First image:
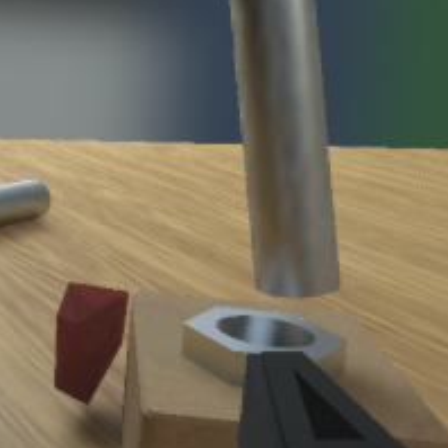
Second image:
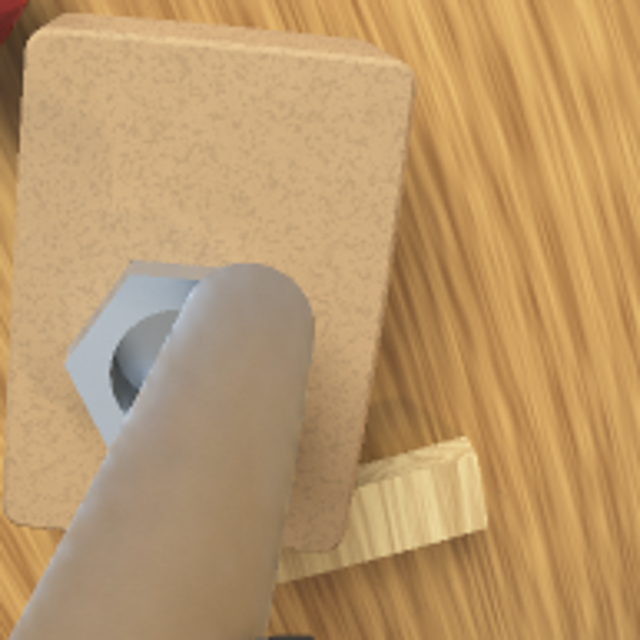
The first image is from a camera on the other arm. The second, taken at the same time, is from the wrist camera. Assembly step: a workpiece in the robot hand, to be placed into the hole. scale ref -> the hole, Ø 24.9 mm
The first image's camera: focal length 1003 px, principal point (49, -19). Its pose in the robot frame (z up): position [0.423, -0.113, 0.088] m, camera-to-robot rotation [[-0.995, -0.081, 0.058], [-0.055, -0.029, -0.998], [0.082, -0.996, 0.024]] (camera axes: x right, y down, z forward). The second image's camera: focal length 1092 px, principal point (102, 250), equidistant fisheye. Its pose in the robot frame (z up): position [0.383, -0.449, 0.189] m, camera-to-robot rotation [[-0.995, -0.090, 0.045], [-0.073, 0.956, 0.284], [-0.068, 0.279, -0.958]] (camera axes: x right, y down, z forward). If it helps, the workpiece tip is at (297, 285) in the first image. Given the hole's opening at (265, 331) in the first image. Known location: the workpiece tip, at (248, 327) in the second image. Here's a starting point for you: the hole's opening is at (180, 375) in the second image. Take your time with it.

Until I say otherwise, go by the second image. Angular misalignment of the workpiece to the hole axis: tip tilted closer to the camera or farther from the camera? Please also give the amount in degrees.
1° farther
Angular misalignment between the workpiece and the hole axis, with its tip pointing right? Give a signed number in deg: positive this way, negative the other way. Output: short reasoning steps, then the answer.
Tip at (248, 327)
50 mm back along its center line: (203, 463)
If it were straight, that would be at (270, 468)
The difference has a component of 66.1 px left
At about 8.09 px/mm, that's 66.1 / 8.09 = 8.2 mm
Its back end leans asin(8.2 / 50) = 9° that way, so its tip points right
So: 9
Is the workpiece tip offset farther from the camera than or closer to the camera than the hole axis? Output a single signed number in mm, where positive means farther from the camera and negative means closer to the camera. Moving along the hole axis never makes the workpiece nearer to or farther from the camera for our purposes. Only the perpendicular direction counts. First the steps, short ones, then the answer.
The second image: tip at (248, 327), hole at (180, 375)
The first image: tip at (297, 285), hole at (265, 331)
Let g be the gap along the axis, d the offset away from the second image's camera, and s the offset to the right in the second image
s ≈ 12.2 mm
In the second image it looks -7.9 mm out along the axis: 0.39 g + 0.92 d - 0.07 s = -7.9
In the first image it looks 12.9 mm out along the axis: 0.96 g - 0.27 d + 0.1 s = 12.9
Solving: g = 8.9 mm, d = -11.5 mm
So: -11.5
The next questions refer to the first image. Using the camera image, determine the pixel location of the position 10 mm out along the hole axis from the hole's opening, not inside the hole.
(268, 292)
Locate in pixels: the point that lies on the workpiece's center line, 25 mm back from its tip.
(289, 192)
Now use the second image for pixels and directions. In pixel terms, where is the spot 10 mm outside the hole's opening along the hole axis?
(179, 398)
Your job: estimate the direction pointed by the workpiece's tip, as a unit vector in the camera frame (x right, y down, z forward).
[0.23, -0.27, 0.94]
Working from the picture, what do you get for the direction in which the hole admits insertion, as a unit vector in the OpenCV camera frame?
[0.07, -0.28, 0.96]
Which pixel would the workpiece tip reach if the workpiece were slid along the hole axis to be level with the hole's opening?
(245, 309)
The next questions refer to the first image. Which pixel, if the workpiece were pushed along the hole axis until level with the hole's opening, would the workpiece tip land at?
(294, 319)
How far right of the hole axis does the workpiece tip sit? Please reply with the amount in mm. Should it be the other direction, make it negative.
7.3
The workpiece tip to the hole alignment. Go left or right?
left
